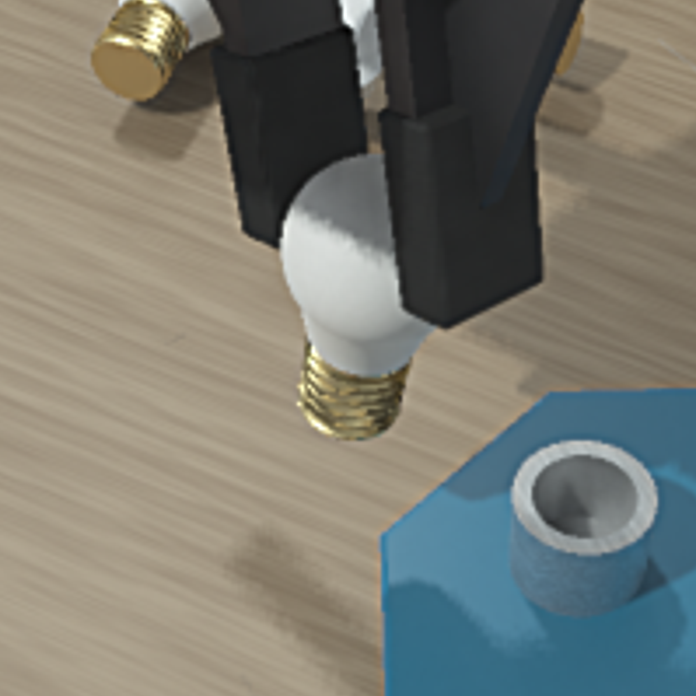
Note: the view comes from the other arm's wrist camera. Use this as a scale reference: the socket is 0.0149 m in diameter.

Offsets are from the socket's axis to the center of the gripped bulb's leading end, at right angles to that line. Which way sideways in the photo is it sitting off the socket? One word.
left

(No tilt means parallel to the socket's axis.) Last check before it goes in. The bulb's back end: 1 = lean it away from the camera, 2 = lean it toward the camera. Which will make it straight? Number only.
1

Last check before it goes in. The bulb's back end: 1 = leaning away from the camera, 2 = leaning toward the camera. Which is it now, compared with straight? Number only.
2

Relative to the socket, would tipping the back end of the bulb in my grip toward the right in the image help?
No

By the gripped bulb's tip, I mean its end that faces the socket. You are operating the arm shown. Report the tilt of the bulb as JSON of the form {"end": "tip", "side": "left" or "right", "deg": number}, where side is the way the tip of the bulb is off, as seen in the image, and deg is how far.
{"end": "tip", "side": "left", "deg": 9.6}

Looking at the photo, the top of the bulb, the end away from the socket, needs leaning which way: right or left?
left

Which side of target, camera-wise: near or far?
Far.
